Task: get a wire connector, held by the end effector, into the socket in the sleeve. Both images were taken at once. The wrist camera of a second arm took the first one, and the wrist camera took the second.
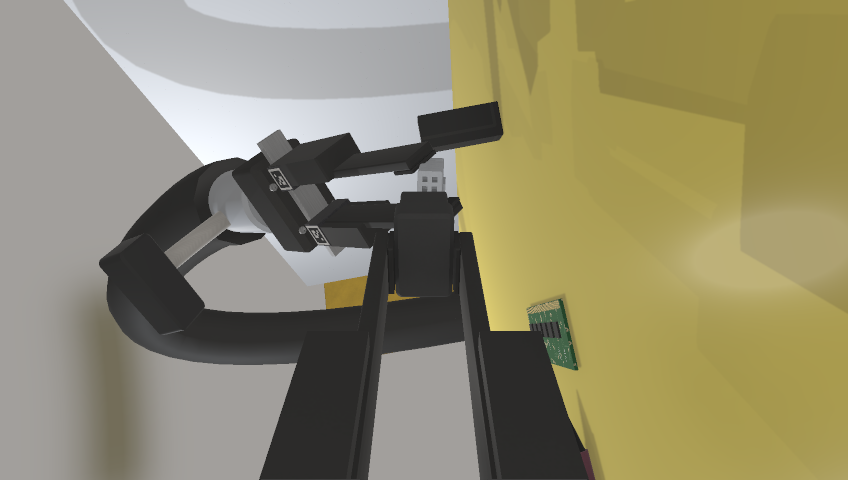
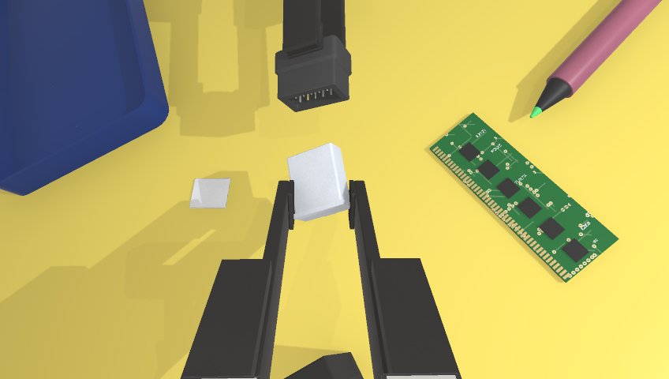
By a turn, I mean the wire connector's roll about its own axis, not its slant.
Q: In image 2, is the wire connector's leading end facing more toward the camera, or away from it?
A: away
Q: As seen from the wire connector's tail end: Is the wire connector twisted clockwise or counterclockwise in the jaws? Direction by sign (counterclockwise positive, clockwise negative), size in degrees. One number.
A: 28
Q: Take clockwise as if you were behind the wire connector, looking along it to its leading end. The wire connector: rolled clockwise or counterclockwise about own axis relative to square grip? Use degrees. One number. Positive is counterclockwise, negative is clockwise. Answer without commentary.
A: 28
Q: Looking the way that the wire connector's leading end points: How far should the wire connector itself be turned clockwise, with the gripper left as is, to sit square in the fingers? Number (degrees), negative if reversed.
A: 28
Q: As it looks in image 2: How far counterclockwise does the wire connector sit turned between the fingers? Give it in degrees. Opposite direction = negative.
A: 28
